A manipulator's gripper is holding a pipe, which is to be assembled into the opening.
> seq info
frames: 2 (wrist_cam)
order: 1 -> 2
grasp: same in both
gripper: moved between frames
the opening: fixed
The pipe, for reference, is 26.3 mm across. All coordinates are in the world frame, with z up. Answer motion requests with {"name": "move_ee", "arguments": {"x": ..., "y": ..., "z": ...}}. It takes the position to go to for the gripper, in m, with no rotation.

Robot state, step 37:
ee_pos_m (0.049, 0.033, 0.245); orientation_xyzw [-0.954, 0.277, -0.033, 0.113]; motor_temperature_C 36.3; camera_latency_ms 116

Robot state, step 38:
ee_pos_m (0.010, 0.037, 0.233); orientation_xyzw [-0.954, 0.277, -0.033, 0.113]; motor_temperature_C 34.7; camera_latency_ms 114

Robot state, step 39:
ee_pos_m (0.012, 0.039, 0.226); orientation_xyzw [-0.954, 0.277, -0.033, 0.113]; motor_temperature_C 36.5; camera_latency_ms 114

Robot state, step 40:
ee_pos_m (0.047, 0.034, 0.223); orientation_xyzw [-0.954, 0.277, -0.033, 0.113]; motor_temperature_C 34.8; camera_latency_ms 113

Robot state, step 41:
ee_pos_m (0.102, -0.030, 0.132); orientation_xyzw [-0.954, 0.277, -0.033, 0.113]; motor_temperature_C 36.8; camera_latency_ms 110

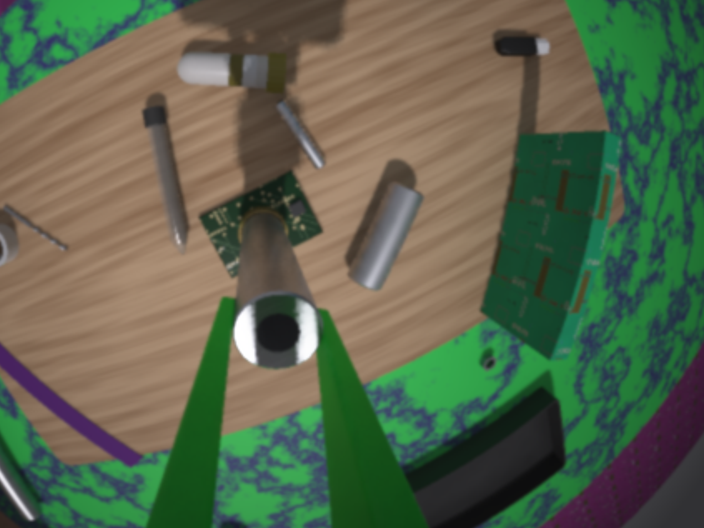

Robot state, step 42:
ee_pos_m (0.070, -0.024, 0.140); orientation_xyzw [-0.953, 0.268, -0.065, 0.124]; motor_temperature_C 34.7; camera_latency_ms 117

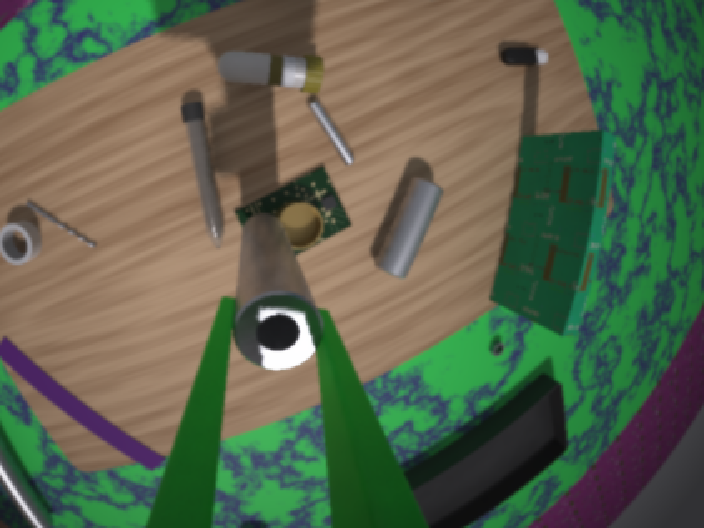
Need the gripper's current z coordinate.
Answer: 0.140

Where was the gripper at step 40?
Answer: (0.047, 0.034, 0.223)

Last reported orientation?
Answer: [-0.953, 0.268, -0.065, 0.124]

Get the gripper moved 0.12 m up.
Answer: {"name": "move_ee", "arguments": {"x": 0.070, "y": -0.024, "z": 0.260}}
